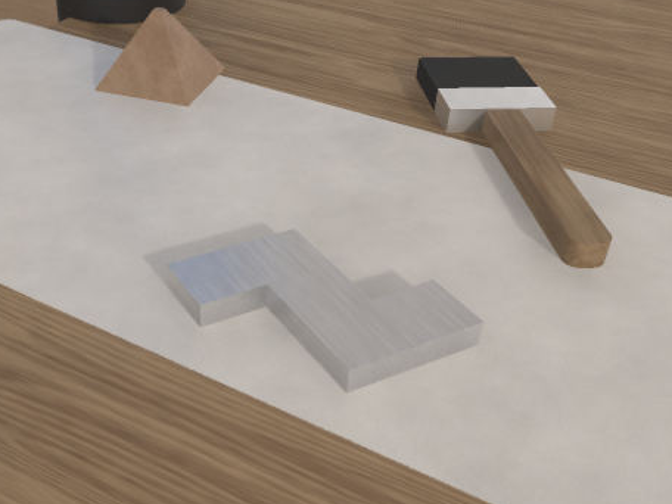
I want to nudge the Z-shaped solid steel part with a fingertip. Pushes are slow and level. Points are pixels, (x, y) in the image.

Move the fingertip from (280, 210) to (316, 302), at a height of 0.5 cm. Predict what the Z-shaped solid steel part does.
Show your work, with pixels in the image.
In the image, it goes mostly down.
The center of mass is at (317, 303).
The push's line passes through the center of mass.
Pushing down, through the center of mass, slides it with almost no turn.
Answer: It slides along with almost no turn.
